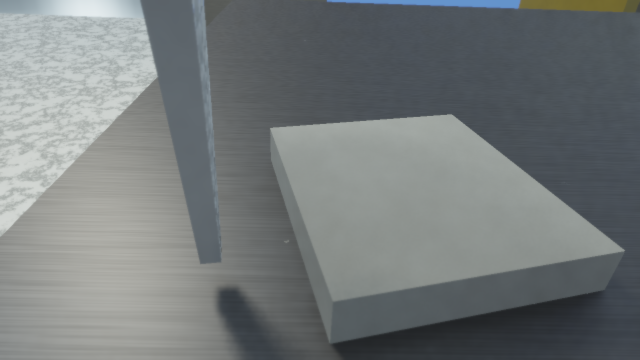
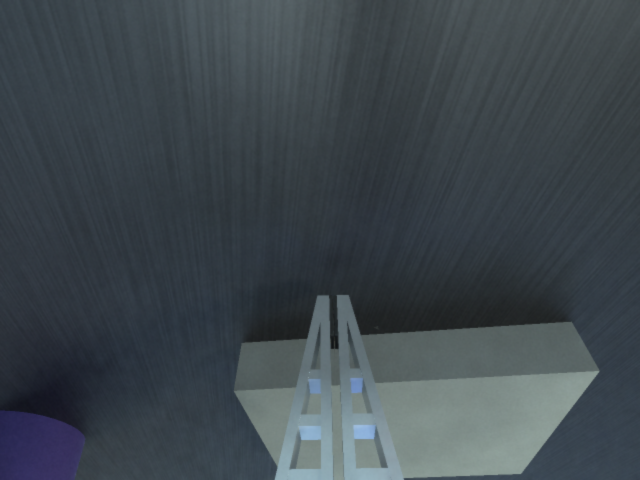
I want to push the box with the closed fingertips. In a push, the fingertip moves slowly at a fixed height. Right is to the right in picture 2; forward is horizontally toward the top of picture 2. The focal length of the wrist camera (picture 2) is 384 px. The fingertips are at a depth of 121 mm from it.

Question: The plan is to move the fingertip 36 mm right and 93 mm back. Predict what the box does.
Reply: It slides along with almost no turn.

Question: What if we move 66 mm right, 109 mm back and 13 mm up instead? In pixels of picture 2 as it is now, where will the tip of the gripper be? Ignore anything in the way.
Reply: (465, 464)

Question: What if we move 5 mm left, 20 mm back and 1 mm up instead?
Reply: (317, 340)
